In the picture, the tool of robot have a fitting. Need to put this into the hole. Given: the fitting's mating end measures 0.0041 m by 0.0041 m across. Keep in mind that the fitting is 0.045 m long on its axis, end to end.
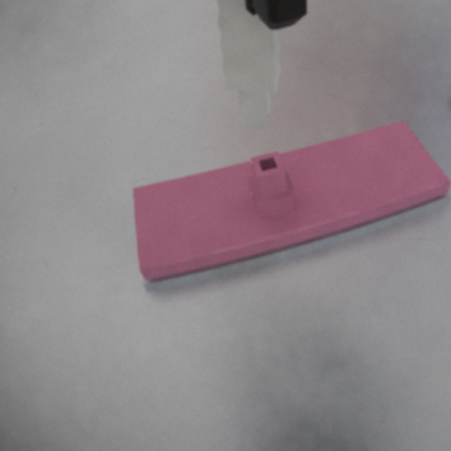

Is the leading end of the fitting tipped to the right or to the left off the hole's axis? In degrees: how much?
3° left
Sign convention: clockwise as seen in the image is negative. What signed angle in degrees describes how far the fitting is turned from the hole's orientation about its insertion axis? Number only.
-21
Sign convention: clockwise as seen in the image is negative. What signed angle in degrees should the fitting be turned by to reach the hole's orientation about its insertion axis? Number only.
21
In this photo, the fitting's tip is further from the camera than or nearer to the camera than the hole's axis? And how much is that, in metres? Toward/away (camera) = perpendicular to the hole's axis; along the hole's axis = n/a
0.039 m nearer
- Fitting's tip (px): [256, 122]
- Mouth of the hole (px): [267, 164]
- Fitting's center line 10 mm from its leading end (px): [253, 70]
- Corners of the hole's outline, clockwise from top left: [258, 160], [273, 156], [277, 167], [262, 171]
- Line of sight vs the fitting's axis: 51°
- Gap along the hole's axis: 0.049 m
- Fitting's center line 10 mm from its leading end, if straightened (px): [249, 71]
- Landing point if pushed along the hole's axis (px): [283, 277]
